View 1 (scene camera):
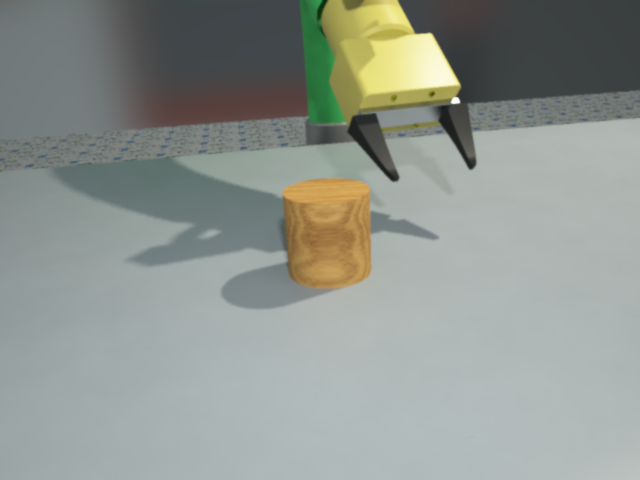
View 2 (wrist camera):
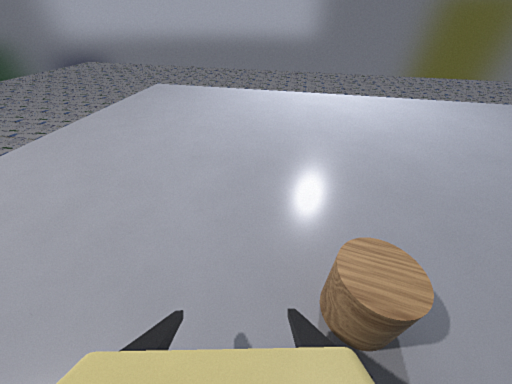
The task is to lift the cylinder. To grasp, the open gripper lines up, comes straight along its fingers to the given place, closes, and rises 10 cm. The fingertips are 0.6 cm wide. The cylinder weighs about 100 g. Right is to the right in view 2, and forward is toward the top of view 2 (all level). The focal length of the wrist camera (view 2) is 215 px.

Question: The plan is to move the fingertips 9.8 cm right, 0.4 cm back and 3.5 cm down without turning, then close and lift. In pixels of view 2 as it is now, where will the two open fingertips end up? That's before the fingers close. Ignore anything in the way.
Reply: [330, 340] and [420, 338]

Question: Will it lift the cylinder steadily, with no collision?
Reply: No.

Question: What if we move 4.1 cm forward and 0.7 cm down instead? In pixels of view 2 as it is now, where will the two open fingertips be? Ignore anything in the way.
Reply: [199, 261] and [280, 260]

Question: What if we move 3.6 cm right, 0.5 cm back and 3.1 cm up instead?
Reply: [240, 300] and [365, 298]

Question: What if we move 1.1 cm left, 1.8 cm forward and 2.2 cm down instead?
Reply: [181, 299] and [267, 297]

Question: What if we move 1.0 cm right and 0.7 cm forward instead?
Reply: [202, 302] and [302, 300]
